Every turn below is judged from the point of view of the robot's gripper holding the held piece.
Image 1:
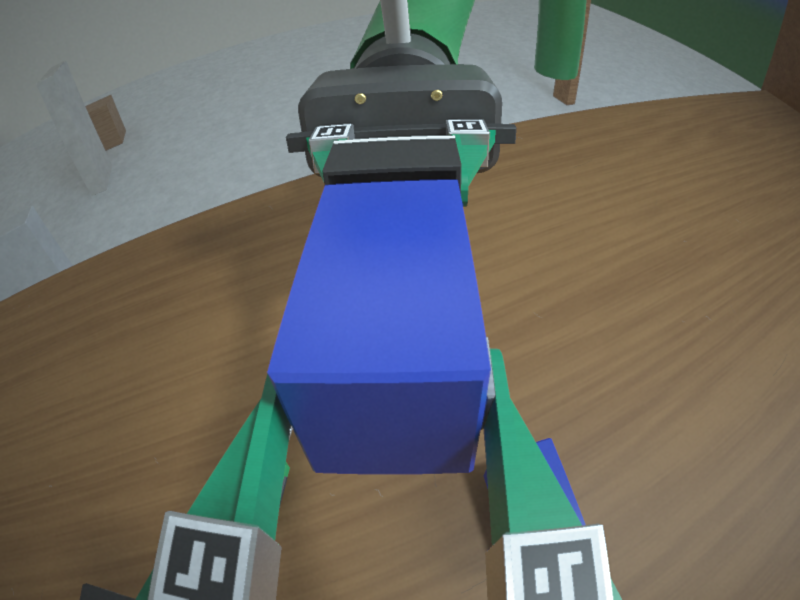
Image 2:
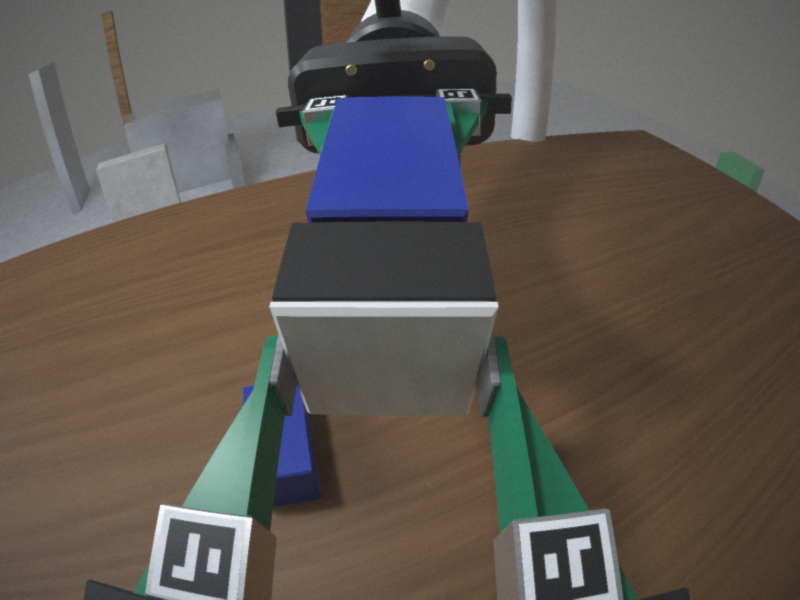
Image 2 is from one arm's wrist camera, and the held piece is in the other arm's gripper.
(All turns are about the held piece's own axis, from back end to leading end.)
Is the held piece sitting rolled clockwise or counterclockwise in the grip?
counterclockwise
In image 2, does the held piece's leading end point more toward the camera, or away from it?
toward
